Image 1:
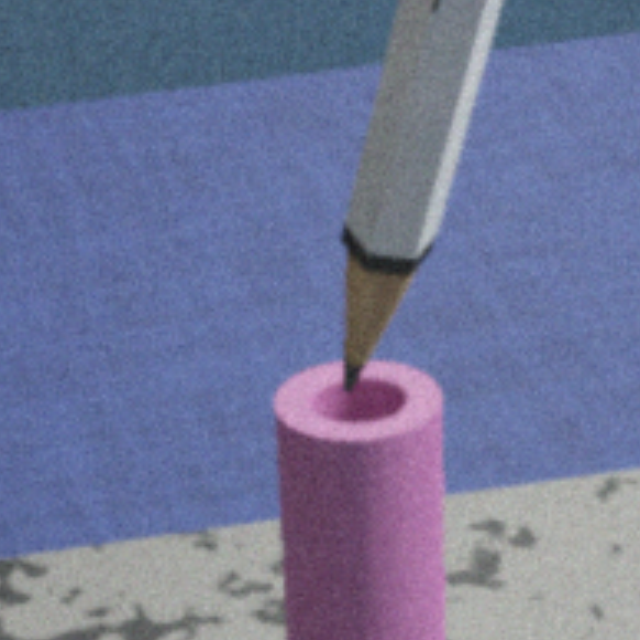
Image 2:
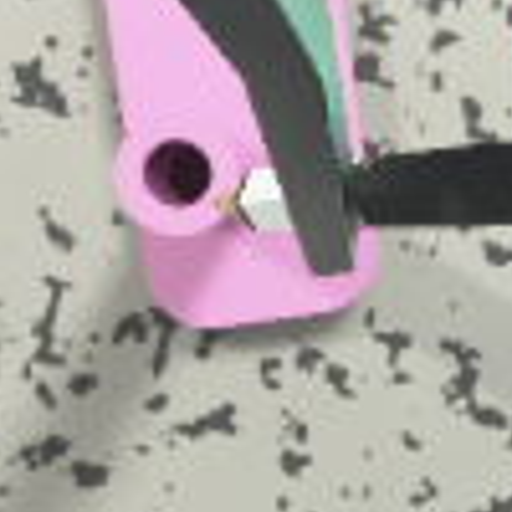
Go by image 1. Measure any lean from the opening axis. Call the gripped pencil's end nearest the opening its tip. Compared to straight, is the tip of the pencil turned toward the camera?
No
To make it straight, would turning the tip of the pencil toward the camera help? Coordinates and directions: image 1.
Yes
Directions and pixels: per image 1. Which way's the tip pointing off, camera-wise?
Away from the camera.
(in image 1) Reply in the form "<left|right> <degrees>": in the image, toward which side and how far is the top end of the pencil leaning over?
right 12
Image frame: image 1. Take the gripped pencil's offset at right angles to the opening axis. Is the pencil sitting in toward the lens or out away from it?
in
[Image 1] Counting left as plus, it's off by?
0.9 mm
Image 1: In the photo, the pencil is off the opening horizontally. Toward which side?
The left side
